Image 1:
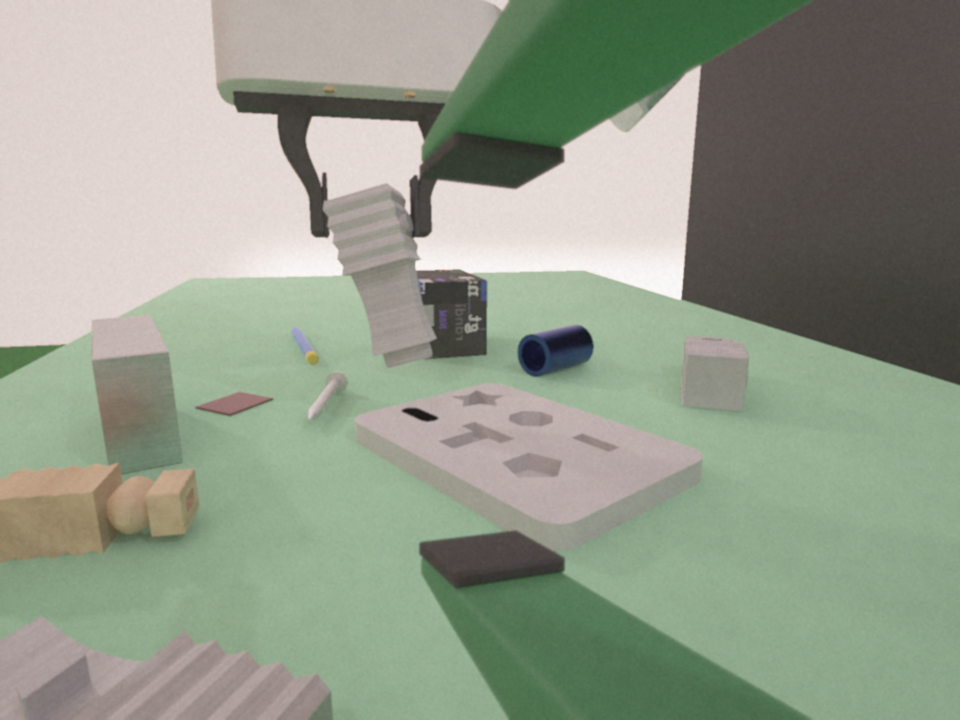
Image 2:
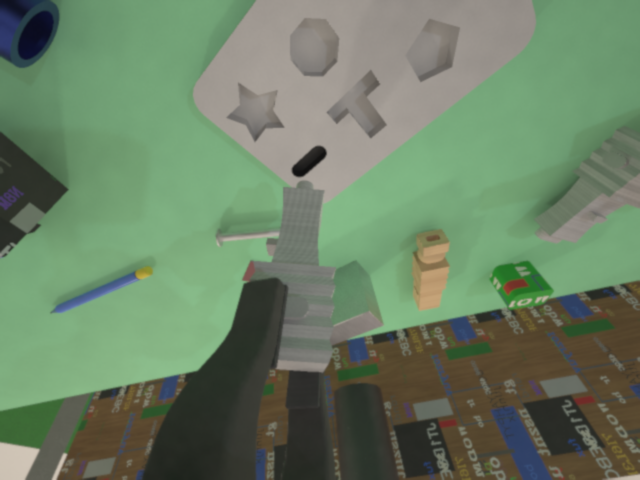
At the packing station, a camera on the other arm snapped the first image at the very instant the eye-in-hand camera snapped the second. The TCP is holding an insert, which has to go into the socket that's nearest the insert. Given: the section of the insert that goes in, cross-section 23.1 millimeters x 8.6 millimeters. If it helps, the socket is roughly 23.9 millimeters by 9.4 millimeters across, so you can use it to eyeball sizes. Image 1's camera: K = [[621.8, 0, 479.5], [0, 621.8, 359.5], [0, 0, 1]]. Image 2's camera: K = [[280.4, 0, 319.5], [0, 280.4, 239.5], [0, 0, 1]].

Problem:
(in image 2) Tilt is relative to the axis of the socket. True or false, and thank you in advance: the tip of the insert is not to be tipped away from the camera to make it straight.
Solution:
False
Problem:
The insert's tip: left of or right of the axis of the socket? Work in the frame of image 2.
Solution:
left
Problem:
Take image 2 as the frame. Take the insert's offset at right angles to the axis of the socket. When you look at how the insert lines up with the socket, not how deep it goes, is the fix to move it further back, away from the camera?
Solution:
No
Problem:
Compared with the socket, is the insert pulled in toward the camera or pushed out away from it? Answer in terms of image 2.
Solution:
Pushed out
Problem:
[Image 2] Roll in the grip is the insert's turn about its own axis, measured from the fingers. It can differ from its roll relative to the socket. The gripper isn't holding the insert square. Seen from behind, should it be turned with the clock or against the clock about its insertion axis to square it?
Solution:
It should be turned against the clock.
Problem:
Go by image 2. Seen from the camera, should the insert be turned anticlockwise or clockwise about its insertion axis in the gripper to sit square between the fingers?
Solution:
Anticlockwise
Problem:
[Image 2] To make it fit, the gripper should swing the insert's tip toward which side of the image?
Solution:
Left
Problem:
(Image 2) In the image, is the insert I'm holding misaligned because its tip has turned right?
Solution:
Yes
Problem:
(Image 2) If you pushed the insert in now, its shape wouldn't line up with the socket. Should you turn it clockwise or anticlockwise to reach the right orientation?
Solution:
Turn it clockwise.
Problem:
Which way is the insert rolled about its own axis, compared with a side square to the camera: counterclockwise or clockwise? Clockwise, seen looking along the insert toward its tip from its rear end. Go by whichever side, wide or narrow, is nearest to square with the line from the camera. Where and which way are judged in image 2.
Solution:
counterclockwise
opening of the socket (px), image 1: (419, 414)
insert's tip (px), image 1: (409, 362)
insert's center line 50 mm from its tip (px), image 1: (381, 259)
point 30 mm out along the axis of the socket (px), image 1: (418, 353)
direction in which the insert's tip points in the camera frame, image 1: [0.26, 0.96, 0.09]
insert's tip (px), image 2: (305, 195)
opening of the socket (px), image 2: (308, 162)
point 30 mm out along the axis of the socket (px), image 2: (313, 193)
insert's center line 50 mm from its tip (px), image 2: (294, 288)
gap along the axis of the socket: 0.025 m
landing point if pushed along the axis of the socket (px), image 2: (302, 169)
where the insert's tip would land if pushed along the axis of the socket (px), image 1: (411, 411)
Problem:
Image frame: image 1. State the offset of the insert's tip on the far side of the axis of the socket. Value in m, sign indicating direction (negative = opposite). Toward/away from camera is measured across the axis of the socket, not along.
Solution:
0.004
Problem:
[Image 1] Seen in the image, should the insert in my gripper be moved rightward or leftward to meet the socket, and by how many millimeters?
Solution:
Rightward, 4 mm
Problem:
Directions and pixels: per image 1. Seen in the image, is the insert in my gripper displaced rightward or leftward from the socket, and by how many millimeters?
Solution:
Leftward, 4 mm
